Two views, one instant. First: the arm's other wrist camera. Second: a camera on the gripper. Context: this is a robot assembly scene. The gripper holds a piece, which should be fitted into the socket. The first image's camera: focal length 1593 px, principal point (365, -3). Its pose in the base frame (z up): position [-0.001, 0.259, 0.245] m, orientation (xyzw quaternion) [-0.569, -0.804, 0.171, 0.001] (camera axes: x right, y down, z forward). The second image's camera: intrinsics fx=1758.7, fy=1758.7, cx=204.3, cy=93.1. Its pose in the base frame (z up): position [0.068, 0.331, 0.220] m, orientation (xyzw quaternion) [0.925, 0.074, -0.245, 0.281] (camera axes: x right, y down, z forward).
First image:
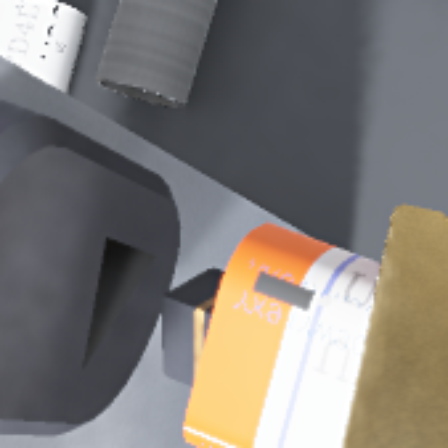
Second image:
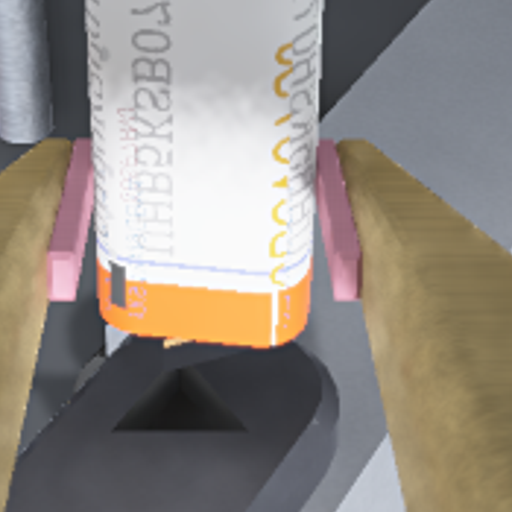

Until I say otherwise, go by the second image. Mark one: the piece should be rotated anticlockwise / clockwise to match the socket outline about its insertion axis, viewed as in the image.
clockwise
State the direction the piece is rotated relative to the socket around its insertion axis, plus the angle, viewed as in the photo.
counterclockwise, 21°
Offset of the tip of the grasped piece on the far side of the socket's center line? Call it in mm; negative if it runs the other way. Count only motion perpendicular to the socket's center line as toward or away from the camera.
4
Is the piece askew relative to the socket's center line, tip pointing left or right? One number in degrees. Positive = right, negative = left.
0
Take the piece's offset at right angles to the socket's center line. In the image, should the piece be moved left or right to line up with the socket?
Left
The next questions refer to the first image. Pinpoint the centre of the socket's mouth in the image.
(115, 287)
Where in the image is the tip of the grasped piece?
(178, 311)
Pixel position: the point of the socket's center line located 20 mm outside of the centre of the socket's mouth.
(319, 367)
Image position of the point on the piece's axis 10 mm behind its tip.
(277, 350)
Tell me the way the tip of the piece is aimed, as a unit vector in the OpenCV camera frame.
[-0.92, -0.29, 0.27]
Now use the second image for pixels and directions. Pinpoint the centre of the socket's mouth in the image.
(179, 403)
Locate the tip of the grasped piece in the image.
(204, 339)
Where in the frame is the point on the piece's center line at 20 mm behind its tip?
(204, 179)
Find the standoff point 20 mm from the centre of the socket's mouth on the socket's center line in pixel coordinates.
(178, 246)
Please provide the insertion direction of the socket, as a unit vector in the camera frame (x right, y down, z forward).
[0.00, 0.83, 0.56]
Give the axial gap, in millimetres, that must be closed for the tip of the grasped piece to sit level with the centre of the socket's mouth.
5 mm
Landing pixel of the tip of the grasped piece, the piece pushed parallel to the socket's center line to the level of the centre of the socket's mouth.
(204, 374)
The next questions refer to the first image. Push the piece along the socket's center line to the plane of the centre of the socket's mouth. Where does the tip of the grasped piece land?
(133, 294)
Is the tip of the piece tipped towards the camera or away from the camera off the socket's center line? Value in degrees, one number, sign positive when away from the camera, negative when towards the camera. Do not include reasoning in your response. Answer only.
0
